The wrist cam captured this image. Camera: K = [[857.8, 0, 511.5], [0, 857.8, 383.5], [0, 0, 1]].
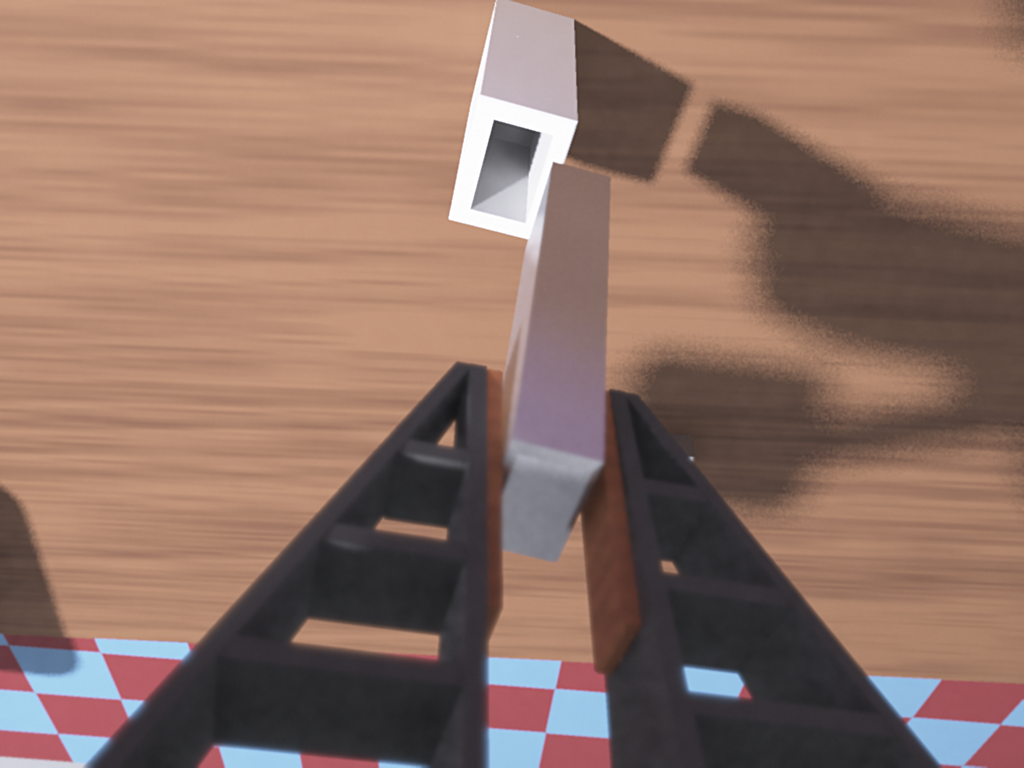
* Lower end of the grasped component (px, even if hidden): (566, 212)
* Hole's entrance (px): (510, 173)
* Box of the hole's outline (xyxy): [469, 118, 554, 224]
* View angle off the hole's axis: 27°
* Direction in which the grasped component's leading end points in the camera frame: [0.10, -0.64, 0.76]
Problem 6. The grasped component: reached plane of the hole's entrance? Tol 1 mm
No
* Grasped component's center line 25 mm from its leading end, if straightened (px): (567, 306)
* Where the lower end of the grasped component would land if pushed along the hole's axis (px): (566, 168)
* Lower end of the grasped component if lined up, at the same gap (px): (506, 217)
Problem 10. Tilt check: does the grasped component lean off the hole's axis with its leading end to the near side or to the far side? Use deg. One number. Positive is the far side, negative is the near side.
1
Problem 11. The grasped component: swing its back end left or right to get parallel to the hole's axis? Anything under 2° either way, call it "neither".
Right
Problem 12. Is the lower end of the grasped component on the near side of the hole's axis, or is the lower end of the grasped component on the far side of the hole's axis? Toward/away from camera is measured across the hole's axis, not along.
Near side
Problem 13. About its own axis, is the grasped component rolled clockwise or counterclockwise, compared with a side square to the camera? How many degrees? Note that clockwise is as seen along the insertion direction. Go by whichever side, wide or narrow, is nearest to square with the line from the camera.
11° clockwise
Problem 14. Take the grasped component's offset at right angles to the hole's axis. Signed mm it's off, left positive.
-9.3 mm
